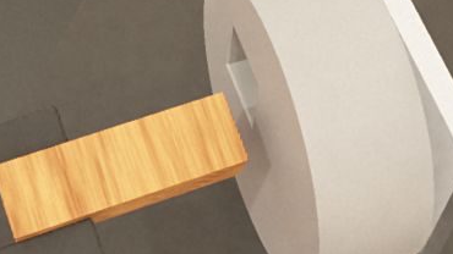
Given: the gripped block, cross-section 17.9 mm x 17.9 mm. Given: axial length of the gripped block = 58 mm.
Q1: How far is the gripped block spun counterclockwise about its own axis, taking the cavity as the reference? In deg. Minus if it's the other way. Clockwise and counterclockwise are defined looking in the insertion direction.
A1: -16.3
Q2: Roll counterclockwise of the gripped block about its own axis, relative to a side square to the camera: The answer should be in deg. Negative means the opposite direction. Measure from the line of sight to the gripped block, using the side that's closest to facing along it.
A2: 10.3
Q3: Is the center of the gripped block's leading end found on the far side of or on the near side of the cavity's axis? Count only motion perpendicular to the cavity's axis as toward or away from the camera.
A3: Near side
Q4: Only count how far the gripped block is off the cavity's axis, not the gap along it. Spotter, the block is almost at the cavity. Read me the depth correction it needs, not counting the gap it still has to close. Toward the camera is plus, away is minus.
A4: -7.6 mm
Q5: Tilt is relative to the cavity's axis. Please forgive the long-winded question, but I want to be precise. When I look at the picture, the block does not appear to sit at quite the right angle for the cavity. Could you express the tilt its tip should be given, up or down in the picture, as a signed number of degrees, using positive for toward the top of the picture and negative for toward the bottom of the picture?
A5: -3.0°
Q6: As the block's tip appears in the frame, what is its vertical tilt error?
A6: Tip tilted up
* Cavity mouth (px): [241, 74]
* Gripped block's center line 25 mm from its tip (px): [136, 165]
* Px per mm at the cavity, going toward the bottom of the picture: 3.9
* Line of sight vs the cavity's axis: 76.5 degrees
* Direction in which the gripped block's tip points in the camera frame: [0.93, -0.30, 0.20]
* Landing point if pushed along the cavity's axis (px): [262, 125]
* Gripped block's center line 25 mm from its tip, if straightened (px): [135, 160]
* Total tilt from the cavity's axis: 3.1 degrees
